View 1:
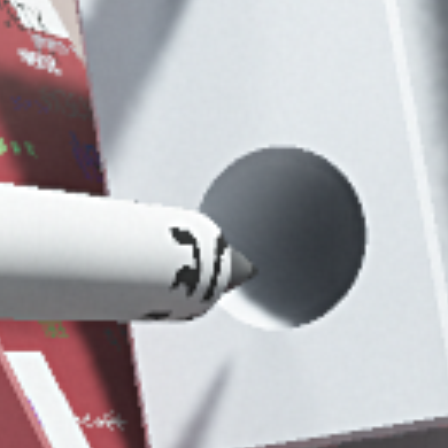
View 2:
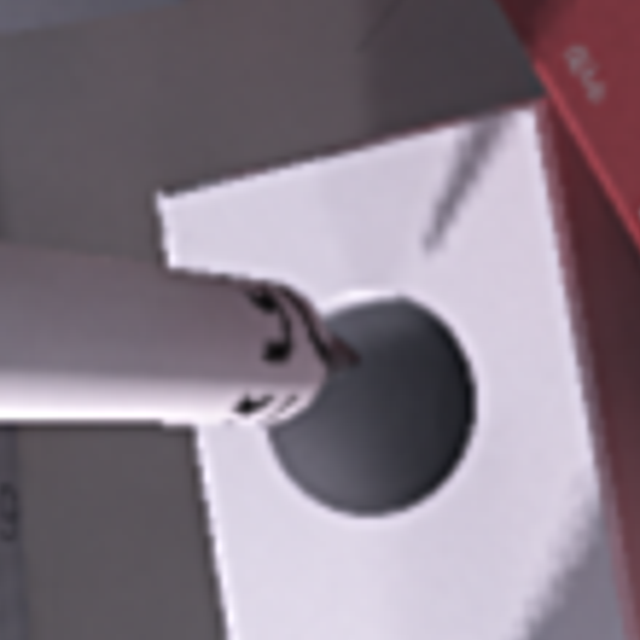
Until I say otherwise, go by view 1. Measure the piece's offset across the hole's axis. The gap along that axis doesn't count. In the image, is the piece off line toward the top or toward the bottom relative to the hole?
Toward the bottom
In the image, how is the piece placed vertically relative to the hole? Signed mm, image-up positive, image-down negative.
-3.5 mm
